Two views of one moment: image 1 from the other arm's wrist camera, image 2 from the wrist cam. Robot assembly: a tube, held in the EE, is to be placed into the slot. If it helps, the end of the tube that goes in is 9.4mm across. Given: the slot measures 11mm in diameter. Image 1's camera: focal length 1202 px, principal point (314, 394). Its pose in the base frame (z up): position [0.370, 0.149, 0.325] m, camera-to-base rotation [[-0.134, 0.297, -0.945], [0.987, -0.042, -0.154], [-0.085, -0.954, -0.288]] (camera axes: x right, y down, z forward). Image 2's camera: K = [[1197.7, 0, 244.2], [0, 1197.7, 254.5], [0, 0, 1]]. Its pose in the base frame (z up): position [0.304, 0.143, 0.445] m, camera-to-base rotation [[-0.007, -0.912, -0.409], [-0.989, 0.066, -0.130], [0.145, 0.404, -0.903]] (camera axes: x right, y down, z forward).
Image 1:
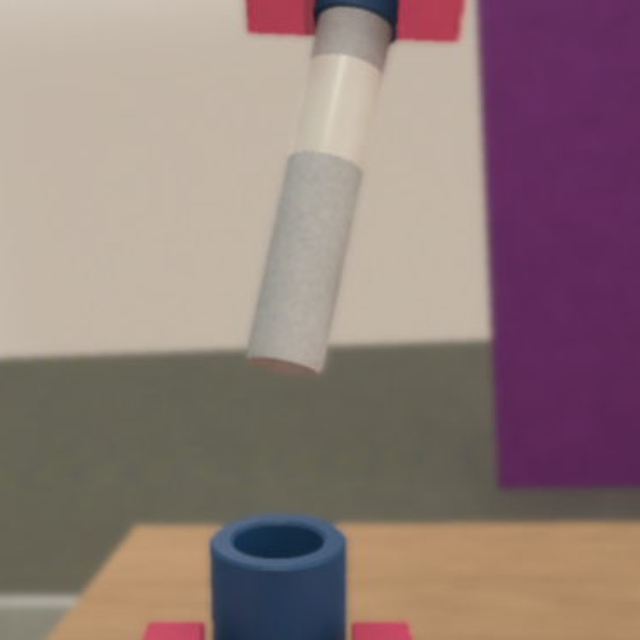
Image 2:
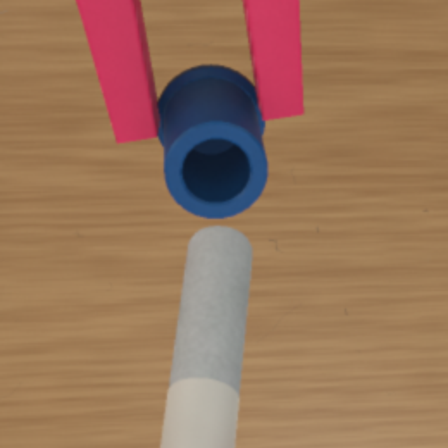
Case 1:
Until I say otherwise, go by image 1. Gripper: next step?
Tilt the tube's rear end 12° left and 27° towards the camera, pivoting on its tip. Shift the tube 1 mm left and 3 mm towards the camera. Then guide it straight in.
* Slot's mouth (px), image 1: (278, 539)
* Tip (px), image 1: (283, 367)
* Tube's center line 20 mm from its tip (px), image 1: (316, 209)
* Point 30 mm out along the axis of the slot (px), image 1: (276, 296)
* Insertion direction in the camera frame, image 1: [0.00, 0.96, 0.28]
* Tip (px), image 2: (220, 244)
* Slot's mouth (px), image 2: (216, 172)
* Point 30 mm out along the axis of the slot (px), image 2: (225, 251)
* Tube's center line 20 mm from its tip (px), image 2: (207, 361)
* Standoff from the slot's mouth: 21 mm
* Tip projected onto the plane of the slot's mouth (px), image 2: (215, 190)
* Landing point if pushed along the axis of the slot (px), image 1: (284, 529)
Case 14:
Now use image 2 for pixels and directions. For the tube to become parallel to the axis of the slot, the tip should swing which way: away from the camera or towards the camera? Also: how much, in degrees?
27° away
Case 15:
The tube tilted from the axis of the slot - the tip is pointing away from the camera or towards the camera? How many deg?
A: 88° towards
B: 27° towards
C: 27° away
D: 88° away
B
